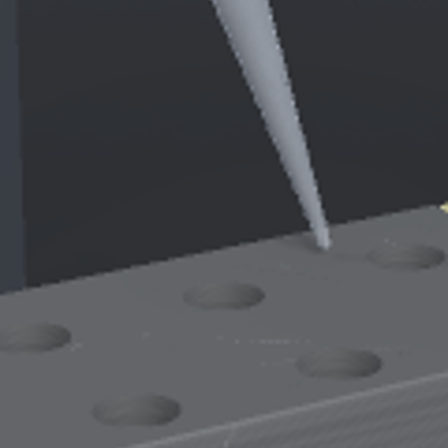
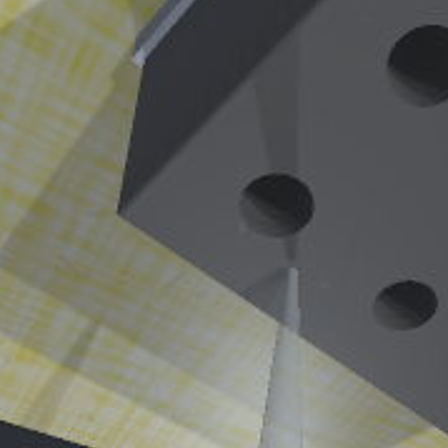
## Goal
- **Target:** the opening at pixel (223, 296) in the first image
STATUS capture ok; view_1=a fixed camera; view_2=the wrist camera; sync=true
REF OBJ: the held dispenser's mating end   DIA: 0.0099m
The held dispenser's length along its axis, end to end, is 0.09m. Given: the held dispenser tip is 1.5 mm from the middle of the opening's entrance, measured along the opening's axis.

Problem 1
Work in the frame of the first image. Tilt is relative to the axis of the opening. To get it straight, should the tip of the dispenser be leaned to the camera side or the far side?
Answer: Lean it 11° to the far side.
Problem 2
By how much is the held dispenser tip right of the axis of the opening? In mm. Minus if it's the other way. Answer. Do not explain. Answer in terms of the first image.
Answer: 17
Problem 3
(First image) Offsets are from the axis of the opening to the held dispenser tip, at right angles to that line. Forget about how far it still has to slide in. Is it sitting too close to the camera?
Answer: No
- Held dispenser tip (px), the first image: (325, 246)
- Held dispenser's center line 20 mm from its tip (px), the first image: (286, 133)
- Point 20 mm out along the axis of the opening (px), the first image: (221, 177)
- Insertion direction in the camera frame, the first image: [0.02, 0.97, 0.23]
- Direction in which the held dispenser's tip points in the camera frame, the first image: [0.33, 0.94, 0.02]
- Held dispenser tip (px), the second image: (292, 270)
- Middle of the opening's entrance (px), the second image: (405, 306)
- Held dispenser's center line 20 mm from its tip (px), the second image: (286, 367)
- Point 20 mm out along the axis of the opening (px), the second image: (420, 377)
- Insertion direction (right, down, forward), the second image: [-0.10, -0.73, 0.68]
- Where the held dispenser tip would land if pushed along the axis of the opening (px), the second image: (291, 265)
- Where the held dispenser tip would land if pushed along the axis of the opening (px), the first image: (325, 255)
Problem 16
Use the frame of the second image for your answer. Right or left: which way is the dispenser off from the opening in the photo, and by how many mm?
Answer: Left, 21 mm
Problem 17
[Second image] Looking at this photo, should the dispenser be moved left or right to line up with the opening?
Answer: It should be moved right.
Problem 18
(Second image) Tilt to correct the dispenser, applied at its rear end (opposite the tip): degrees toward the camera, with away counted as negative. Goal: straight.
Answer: 20°
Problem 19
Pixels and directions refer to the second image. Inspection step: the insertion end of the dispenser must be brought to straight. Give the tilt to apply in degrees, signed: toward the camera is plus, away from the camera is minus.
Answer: -20°
